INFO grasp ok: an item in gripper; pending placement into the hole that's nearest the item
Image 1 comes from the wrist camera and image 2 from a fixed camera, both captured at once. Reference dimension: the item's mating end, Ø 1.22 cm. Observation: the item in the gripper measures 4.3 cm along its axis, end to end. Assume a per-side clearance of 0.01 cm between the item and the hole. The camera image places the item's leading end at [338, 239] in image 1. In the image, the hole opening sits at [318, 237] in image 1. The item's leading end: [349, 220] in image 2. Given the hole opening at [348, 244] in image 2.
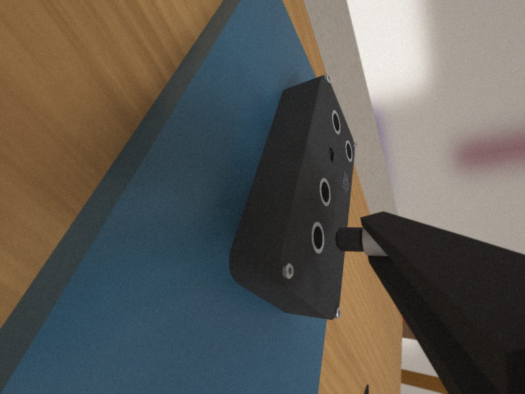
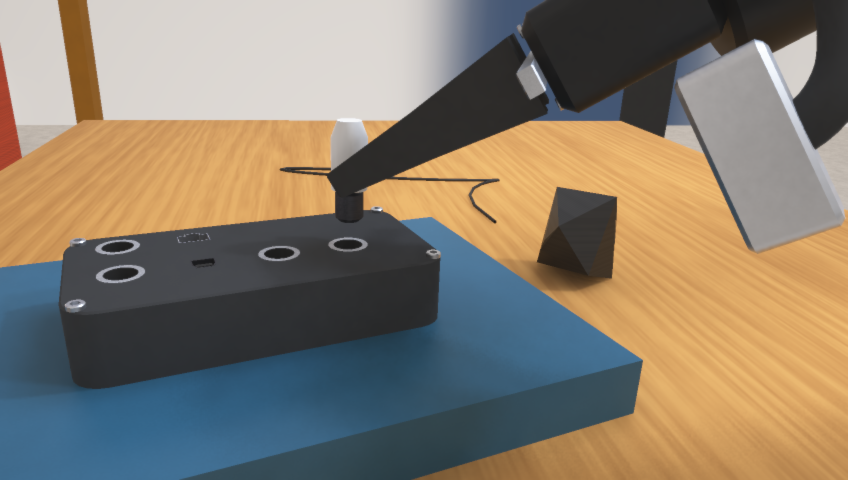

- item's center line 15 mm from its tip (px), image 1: [368, 239]
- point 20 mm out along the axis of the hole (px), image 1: [355, 236]
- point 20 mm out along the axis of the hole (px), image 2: [347, 200]
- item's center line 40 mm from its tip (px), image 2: [349, 127]
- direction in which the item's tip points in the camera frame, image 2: [-0.04, 0.94, 0.34]
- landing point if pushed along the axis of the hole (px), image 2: [349, 243]
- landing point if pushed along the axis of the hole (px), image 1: [318, 239]

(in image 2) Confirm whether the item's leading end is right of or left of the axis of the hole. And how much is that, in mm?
right, 0.6 mm

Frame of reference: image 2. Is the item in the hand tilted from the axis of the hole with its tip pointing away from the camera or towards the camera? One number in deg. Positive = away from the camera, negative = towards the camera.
-1

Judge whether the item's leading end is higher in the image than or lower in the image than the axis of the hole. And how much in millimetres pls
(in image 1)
lower, 1.1 mm
